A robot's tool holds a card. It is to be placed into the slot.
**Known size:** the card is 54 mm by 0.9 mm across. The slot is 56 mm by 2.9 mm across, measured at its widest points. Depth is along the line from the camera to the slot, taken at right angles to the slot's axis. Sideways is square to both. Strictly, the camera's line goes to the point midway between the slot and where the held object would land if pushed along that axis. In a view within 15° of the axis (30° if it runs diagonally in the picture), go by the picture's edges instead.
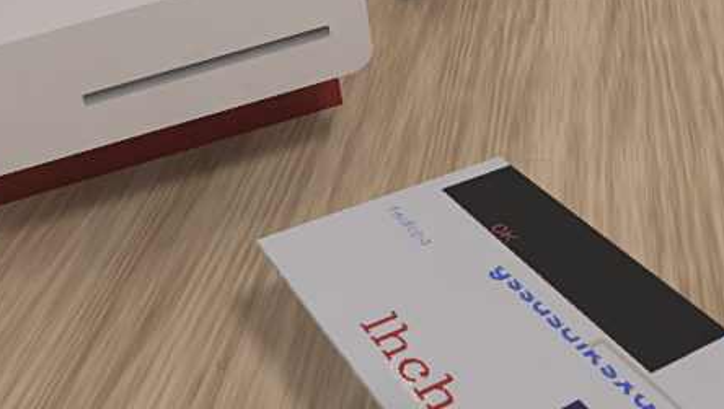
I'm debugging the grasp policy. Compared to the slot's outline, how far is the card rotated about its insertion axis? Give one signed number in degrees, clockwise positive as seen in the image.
10°
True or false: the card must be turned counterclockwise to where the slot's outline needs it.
True
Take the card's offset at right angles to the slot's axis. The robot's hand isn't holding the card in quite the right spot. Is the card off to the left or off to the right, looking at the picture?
It's off to the right.
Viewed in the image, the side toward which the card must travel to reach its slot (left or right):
Left
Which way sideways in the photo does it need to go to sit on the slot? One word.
left
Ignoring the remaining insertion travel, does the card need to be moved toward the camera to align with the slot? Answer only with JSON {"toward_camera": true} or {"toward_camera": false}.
{"toward_camera": true}
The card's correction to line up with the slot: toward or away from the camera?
Toward
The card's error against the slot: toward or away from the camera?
Away
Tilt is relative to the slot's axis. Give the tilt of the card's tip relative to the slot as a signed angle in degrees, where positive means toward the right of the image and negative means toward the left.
-13°
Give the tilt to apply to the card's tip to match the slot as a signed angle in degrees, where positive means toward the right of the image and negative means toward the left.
+13°
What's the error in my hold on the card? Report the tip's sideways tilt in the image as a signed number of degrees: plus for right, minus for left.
-13°
